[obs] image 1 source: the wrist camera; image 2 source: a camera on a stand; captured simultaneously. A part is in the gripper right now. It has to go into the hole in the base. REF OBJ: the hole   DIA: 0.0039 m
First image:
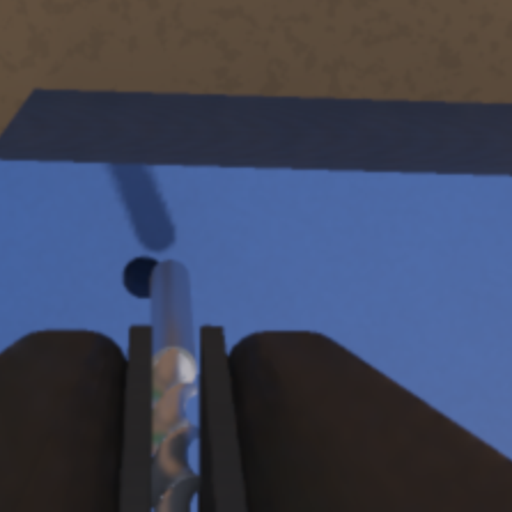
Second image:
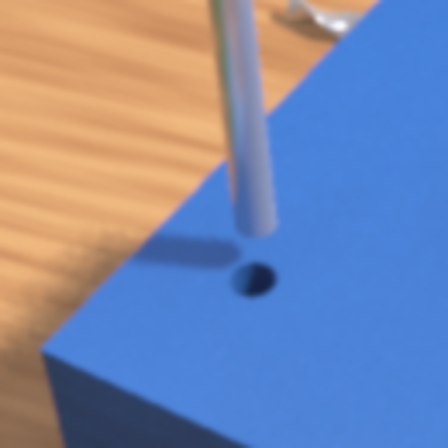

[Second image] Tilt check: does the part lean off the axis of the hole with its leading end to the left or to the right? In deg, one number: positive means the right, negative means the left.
-1
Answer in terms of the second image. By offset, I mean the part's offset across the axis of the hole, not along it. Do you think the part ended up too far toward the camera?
No
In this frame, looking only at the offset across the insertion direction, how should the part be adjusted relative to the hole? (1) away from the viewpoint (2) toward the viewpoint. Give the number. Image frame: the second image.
2
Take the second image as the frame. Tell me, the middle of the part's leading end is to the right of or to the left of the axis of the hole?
right
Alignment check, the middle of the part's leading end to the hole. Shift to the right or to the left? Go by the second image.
left
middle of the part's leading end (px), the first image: (170, 277)
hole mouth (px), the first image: (144, 277)
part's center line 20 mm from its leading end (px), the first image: (172, 347)
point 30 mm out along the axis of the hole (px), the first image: (126, 386)
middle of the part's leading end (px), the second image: (256, 226)
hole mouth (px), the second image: (253, 279)
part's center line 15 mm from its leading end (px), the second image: (239, 84)
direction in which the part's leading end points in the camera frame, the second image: [-0.02, 0.68, 0.73]
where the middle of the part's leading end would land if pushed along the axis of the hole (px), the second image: (260, 256)
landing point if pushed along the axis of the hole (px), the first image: (171, 267)
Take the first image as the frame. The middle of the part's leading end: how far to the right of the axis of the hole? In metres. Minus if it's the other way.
0.002
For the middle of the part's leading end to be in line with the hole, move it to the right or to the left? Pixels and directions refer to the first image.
left
